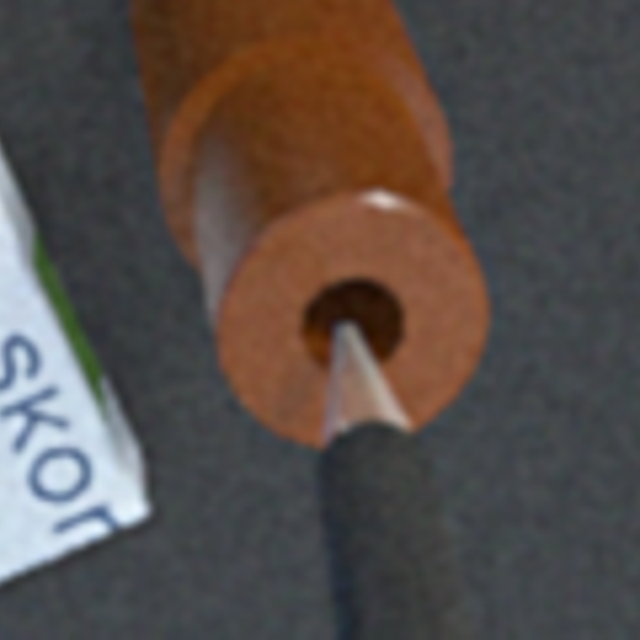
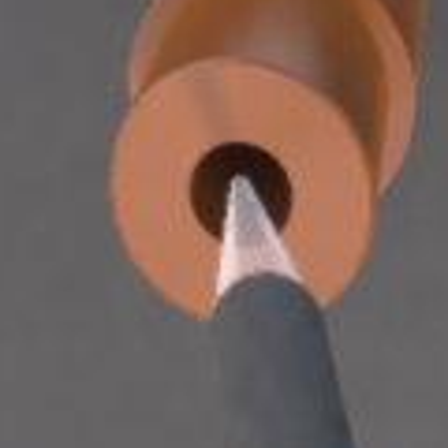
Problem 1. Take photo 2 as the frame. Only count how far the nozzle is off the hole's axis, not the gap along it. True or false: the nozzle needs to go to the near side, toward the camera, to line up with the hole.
False
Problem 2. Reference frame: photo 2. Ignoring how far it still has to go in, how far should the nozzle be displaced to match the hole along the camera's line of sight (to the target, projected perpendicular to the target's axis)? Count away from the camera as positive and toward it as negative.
+1 mm
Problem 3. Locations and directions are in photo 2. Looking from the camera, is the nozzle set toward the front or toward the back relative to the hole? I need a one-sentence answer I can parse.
It is set toward the front.
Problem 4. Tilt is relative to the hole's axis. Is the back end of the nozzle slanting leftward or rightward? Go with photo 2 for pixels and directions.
It slants rightward.
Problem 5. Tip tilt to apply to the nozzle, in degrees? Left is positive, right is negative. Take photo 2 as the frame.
-11°
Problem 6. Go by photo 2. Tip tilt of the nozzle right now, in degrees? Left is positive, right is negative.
+11°
